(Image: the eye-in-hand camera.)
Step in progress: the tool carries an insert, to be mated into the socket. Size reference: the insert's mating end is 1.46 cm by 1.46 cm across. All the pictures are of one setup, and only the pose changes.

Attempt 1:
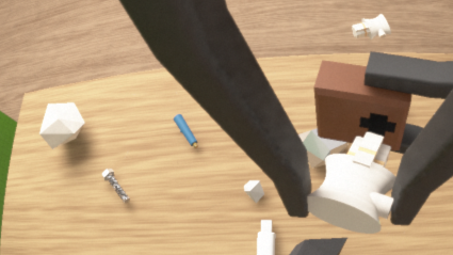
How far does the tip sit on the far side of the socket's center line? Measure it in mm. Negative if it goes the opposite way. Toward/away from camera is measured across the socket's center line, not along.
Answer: 0

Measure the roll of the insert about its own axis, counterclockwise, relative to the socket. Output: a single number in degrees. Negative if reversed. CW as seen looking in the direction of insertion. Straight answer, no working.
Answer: 0.0

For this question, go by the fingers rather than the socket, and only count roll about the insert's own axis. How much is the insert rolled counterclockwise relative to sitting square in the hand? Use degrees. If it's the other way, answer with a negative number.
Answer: -3.4

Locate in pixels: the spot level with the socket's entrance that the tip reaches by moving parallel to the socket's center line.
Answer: (376, 124)

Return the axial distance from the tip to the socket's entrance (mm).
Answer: 11 mm

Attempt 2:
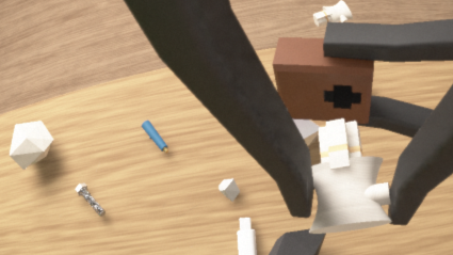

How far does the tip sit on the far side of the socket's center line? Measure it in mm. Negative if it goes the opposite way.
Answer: -2

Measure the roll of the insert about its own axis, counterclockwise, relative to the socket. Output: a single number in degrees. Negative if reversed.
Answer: +12.6

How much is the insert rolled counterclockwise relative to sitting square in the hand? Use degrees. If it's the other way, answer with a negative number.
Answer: +11.8

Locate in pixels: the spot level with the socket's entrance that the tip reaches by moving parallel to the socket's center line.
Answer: (342, 94)

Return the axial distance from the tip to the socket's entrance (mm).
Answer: 17 mm

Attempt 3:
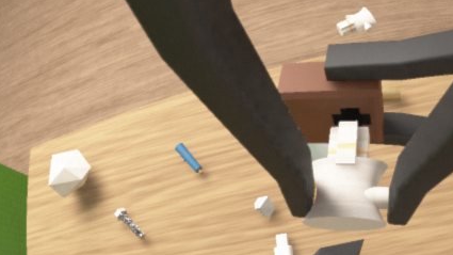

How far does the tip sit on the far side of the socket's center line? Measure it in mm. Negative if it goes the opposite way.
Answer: 0

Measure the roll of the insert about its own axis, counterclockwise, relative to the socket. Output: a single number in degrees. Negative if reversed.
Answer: 0.0

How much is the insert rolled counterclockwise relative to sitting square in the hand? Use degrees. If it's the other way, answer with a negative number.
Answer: +8.1

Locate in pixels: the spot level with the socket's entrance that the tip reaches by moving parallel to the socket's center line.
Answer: (351, 119)

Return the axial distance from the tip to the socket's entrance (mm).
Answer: 6 mm

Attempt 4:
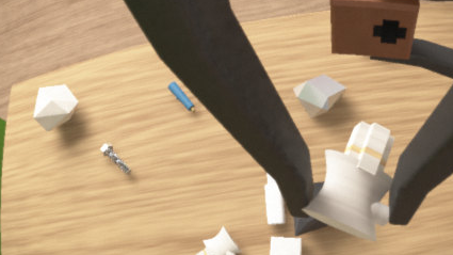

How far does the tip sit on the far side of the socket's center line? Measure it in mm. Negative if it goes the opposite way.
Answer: -1

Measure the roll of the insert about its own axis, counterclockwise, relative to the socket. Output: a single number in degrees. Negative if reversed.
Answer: -21.2

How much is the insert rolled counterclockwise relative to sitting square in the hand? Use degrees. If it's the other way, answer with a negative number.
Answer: -20.2

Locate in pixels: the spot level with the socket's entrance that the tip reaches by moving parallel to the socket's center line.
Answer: (378, 30)

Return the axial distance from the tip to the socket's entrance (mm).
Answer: 56 mm

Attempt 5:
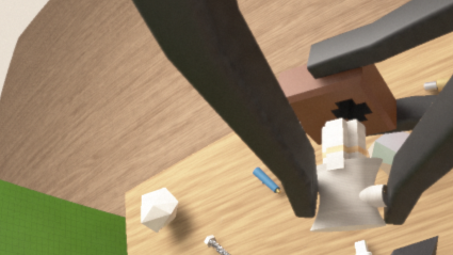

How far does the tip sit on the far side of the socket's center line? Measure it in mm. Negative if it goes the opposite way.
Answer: -4

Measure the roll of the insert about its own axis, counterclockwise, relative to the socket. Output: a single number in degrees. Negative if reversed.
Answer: +1.8

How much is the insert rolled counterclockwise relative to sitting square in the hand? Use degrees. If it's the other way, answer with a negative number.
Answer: +28.4

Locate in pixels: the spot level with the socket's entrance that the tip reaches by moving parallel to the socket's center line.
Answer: (345, 104)

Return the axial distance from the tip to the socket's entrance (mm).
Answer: 10 mm

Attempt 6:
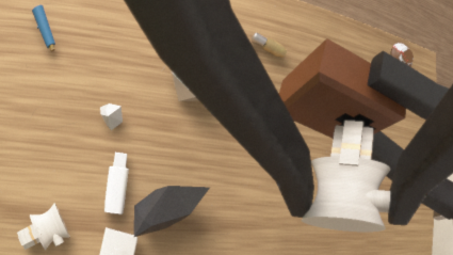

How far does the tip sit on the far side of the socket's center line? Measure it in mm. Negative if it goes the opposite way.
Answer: 0

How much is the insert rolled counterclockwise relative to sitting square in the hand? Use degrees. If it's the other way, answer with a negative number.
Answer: +3.9

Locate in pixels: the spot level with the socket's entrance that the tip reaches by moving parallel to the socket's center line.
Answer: (355, 124)

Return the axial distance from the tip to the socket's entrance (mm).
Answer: 3 mm

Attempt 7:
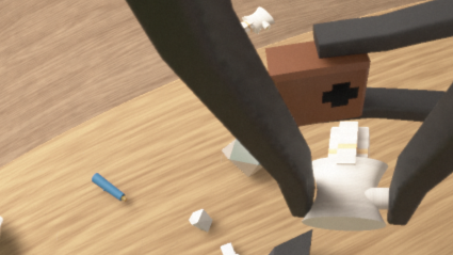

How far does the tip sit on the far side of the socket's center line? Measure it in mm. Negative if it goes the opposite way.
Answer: +2

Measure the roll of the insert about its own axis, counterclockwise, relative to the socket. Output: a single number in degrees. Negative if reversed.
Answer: +10.6

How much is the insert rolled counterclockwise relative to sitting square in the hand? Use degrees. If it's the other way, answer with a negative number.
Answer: +7.6

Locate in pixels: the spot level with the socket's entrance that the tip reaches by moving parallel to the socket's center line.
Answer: (340, 97)

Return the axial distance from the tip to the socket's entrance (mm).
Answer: 18 mm

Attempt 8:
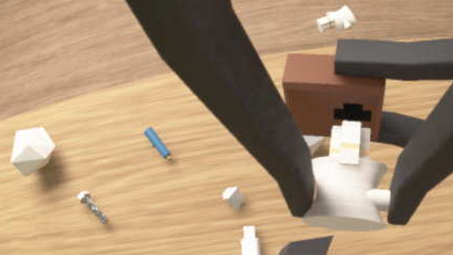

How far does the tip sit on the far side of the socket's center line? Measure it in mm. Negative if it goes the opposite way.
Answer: 0

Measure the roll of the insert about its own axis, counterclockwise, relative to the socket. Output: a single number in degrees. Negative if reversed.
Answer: 0.0

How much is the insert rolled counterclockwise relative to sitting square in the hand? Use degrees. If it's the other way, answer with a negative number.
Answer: 0.0

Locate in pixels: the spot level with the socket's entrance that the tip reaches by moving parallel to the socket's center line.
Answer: (352, 115)

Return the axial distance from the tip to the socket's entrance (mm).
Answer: 8 mm
